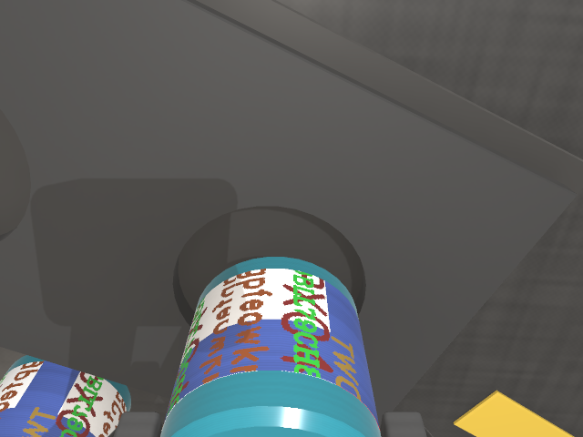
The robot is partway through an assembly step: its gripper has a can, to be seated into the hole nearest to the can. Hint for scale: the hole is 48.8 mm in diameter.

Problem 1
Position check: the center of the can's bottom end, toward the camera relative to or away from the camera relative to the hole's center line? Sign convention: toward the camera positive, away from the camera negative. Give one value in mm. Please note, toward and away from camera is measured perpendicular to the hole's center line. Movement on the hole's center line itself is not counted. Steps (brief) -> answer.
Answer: Leading end at (276, 318), hole at (269, 291)
Gap along the axis ≈ 2.3 mm
Pushed straight in, it lands at (277, 313)
Its miss has a component of 21.2 px away from the camera
Scale that way ≈ 3.07 px/mm
Offset = 21.2 / 3.07 = 6.9 mm
So: -6.9
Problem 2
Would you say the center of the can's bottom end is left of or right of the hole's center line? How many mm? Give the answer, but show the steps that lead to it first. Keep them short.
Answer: Leading end at (276, 318), hole at (269, 291)
Gap along the axis ≈ 2.3 mm
Pushed straight in, it lands at (277, 313)
Its miss has a component of 8.6 px right
Scale that way ≈ 3.89 px/mm
Offset = 8.6 / 3.89 = 2.2 mm
So: right, 2.2 mm
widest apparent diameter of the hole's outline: 192 px
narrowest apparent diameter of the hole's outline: 154 px
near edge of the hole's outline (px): (273, 206)
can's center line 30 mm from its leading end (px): (272, 420)
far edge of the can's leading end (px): (273, 370)
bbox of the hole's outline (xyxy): [173, 206, 365, 361]
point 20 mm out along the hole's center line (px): (265, 349)
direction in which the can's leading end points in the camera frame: [0.00, -0.48, 0.88]
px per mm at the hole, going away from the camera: 3.2
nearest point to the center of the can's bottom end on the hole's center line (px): (269, 297)
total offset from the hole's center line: 7.2 mm
